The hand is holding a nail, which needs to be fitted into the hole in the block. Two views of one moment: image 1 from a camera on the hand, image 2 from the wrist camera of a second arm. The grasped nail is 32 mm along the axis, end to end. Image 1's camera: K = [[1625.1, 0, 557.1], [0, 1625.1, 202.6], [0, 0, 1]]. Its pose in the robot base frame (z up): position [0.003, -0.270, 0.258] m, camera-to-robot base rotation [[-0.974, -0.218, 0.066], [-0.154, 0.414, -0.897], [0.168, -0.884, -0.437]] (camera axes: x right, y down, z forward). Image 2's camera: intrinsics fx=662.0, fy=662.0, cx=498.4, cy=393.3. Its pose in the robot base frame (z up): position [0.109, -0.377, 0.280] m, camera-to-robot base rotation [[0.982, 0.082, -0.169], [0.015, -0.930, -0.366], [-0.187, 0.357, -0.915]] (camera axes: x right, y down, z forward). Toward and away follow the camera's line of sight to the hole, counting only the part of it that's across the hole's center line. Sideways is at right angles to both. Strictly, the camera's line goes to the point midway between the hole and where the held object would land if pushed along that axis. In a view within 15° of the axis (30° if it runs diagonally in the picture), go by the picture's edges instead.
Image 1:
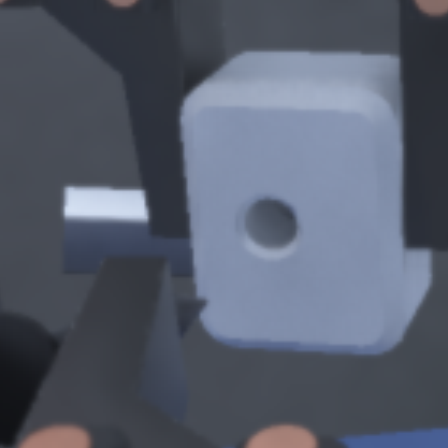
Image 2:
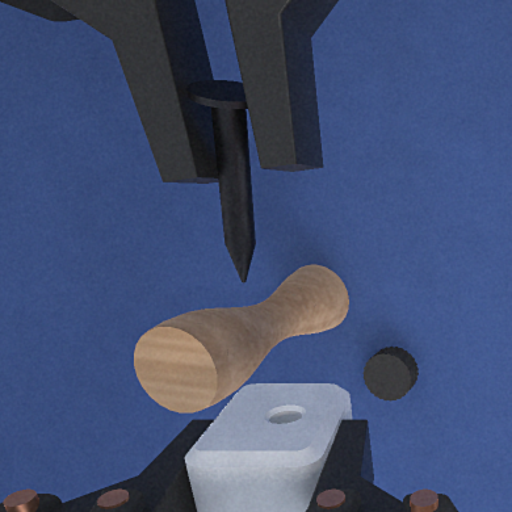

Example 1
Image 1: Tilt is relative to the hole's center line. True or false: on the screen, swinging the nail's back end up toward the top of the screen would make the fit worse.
True
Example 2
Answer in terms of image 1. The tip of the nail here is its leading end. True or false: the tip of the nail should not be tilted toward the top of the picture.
False
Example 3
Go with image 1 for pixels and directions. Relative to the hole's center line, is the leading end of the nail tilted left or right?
Right
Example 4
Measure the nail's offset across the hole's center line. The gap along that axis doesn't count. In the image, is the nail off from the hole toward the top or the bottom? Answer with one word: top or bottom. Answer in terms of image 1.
top
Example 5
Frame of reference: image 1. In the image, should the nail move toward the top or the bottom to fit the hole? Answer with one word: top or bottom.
bottom
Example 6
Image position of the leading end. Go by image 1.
[204, 302]
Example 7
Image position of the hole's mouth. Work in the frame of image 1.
[268, 227]
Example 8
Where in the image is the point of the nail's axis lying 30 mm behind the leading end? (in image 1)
[16, 376]
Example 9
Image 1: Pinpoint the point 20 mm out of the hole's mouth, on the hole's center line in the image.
[208, 296]
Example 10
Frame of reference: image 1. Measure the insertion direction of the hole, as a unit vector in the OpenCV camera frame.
[0.14, -0.34, 0.93]
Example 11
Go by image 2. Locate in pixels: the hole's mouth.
[285, 414]
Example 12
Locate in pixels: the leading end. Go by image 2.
[243, 281]
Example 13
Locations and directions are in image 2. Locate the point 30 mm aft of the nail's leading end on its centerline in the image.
[228, 101]
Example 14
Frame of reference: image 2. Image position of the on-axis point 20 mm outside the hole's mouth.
[269, 317]
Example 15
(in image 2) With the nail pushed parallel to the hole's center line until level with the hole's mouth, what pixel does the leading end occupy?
[268, 421]
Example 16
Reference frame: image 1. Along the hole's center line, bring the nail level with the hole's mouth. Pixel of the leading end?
[288, 204]
